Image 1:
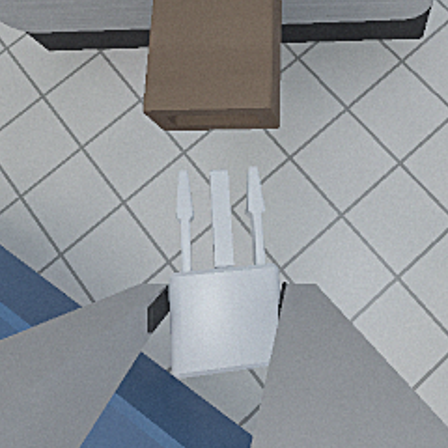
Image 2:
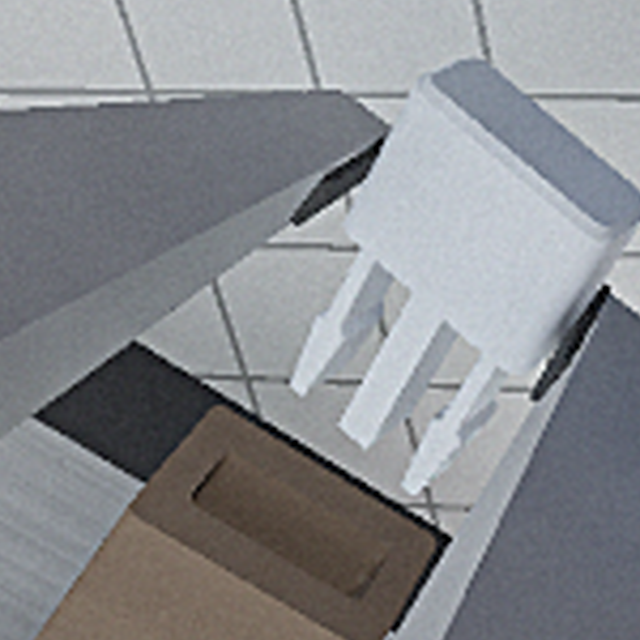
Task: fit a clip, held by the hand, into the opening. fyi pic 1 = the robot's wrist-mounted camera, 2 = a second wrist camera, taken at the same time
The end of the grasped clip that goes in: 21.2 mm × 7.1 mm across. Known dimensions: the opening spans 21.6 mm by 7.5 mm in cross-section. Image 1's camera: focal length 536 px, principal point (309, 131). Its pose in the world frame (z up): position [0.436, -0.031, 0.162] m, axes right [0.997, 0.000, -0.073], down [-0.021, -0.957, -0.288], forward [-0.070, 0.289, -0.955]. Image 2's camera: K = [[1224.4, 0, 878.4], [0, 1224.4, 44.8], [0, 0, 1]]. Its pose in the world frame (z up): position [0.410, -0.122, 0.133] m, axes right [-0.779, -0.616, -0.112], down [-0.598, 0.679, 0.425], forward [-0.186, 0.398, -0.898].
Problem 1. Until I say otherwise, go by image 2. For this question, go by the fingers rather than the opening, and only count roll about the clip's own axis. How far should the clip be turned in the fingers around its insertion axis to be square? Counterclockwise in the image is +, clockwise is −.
12°
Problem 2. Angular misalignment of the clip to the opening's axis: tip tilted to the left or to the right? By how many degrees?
right, 6 degrees
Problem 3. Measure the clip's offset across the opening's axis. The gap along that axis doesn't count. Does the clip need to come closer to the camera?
Yes.
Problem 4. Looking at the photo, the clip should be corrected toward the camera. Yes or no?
Yes
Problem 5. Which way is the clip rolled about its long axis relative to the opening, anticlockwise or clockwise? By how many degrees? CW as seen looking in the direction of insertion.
clockwise, 16 degrees
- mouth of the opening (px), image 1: (214, 120)
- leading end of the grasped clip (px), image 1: (218, 172)
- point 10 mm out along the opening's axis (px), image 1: (211, 160)
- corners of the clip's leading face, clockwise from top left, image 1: (178, 171), (257, 166), (254, 173), (179, 178)
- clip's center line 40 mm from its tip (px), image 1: (228, 343)
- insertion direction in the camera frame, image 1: [0.00, -0.96, 0.29]
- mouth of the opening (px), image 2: (293, 525)
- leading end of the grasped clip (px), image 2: (373, 422)
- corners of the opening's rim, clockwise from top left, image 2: (228, 449), (392, 549), (359, 603), (186, 500)
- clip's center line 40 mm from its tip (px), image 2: (515, 178)
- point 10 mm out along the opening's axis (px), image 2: (332, 477)
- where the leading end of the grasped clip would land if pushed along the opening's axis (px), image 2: (330, 476)
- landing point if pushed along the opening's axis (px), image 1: (220, 129)
